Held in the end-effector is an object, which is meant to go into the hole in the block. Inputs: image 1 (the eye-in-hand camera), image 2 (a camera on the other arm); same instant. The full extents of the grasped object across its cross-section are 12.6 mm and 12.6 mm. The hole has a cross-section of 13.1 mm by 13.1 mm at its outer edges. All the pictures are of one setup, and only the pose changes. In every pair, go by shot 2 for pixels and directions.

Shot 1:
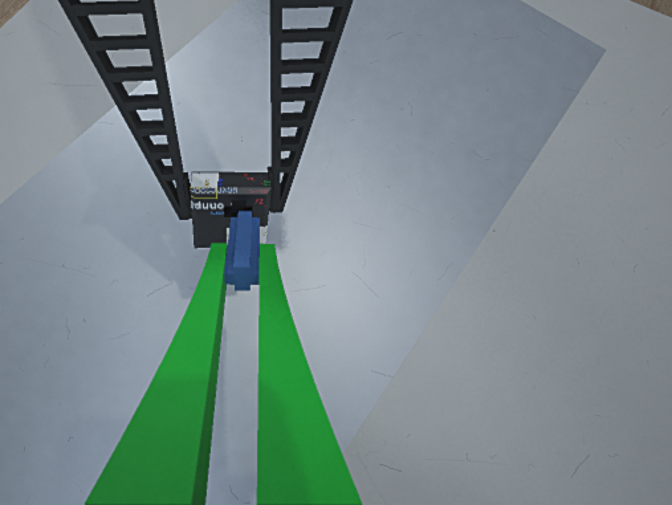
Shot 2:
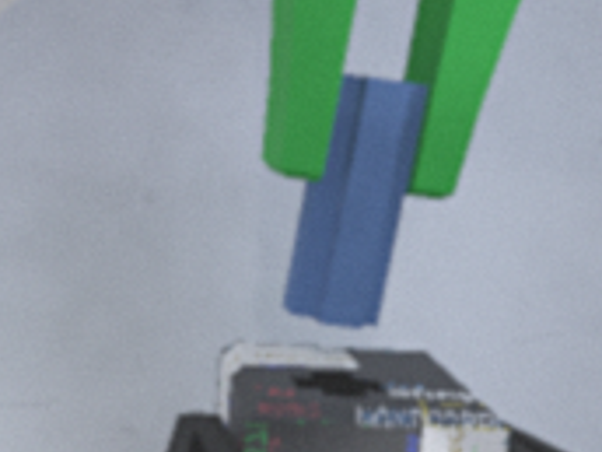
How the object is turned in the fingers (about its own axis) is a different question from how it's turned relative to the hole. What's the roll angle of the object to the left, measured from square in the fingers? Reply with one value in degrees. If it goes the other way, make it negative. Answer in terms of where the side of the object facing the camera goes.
0

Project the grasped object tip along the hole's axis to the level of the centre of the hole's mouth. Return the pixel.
(322, 386)

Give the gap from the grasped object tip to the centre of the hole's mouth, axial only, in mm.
10.4 mm

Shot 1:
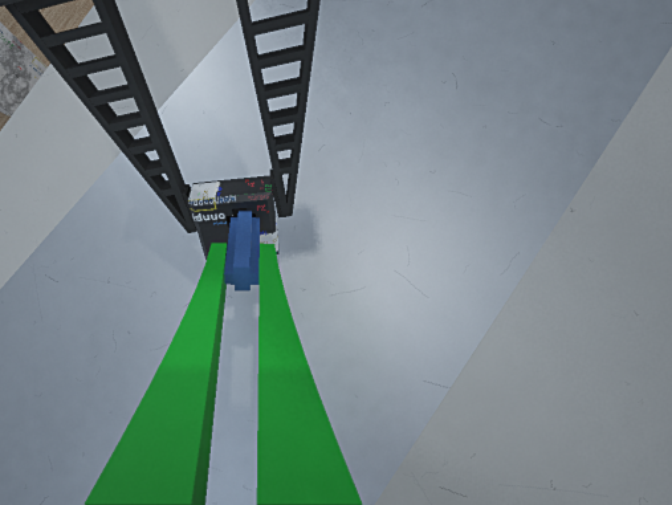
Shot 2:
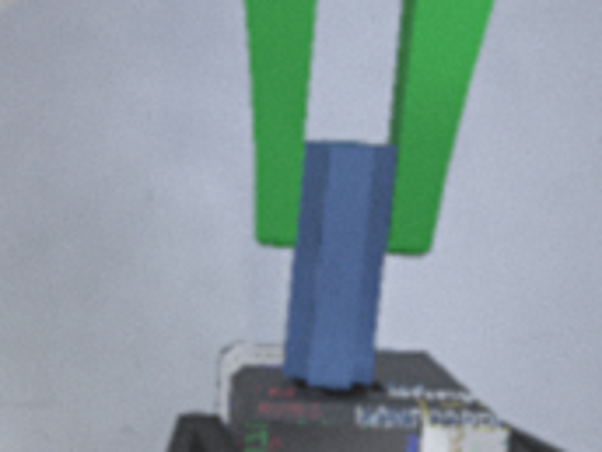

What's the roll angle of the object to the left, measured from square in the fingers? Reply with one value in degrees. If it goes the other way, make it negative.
0

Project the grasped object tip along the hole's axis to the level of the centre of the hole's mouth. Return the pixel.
(325, 382)

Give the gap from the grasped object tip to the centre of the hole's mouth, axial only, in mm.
1.2 mm
